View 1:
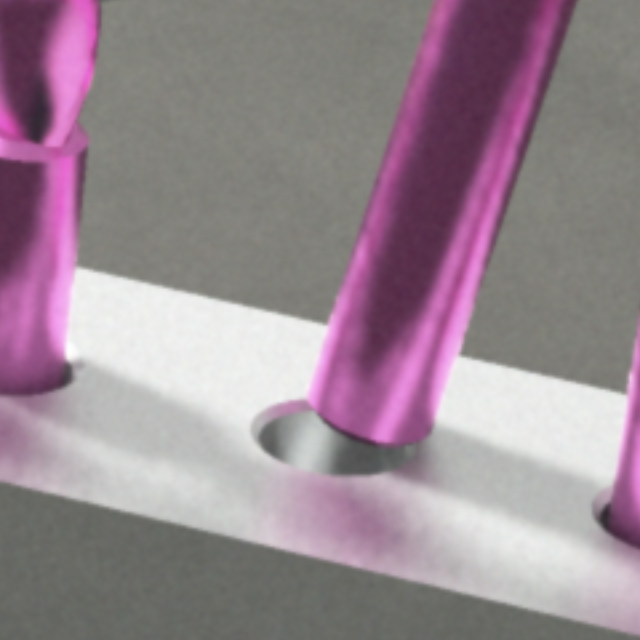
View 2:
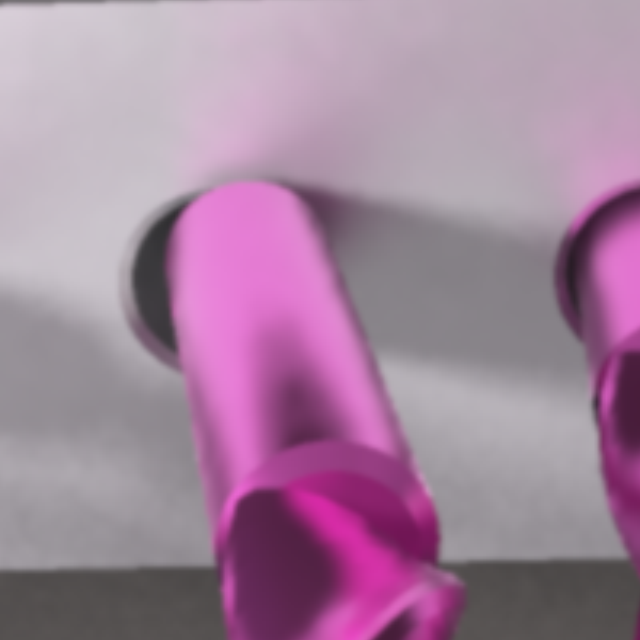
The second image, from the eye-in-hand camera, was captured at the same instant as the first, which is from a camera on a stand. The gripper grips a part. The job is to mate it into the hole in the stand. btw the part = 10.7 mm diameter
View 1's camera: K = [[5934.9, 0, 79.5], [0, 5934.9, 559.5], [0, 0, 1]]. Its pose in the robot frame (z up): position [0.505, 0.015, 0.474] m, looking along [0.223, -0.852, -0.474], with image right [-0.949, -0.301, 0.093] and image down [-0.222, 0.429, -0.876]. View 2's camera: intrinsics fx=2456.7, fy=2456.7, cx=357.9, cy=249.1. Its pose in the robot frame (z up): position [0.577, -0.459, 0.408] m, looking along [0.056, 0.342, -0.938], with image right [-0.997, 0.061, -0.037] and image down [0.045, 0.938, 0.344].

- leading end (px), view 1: (366, 420)
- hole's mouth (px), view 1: (333, 436)
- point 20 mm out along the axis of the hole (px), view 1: (362, 212)
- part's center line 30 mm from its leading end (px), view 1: (475, 92)
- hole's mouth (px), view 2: (220, 287)
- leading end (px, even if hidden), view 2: (247, 256)
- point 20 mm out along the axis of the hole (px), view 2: (189, 411)
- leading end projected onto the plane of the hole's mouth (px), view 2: (248, 252)
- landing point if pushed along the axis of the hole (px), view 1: (364, 430)

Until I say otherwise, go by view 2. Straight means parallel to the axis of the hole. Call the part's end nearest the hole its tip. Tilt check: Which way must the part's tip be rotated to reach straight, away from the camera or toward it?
The tip must be rotated 5° toward the camera.

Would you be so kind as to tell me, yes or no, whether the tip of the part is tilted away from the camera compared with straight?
Yes

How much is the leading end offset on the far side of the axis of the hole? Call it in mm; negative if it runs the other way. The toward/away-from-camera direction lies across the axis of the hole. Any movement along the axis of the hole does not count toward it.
-2.8

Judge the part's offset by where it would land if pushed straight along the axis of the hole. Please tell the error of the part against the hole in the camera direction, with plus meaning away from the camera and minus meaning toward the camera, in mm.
-2.8 mm

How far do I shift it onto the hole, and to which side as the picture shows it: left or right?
1.2 mm to the left

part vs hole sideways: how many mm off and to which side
1.2 mm, right

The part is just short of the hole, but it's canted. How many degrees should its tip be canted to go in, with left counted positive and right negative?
-8°

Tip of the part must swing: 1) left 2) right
2

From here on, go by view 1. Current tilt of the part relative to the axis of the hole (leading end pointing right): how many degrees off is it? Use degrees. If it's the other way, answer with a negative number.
-10

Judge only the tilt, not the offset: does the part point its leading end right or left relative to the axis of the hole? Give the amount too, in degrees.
left, 10°
